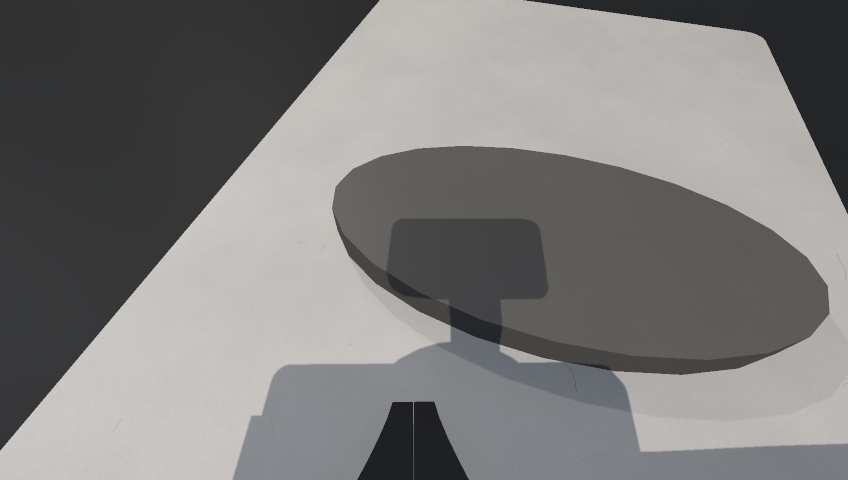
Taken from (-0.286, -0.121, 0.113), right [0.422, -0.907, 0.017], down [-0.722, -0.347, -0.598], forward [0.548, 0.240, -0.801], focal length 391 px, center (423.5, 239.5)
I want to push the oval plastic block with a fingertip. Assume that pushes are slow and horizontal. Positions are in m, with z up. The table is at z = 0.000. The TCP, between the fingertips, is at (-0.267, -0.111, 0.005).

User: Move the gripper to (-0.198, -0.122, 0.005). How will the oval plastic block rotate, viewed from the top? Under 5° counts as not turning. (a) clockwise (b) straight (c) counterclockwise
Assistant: a
